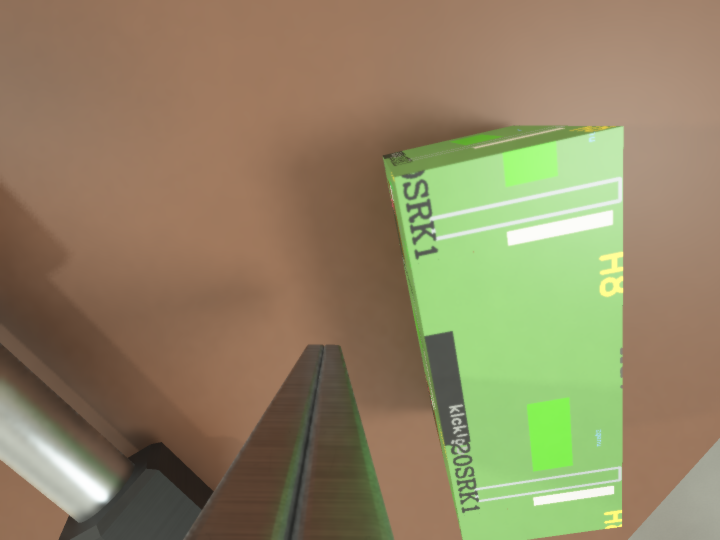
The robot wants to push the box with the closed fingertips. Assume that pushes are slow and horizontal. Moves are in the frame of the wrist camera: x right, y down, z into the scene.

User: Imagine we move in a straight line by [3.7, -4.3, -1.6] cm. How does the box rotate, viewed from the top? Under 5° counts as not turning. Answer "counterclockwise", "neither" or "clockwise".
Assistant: clockwise
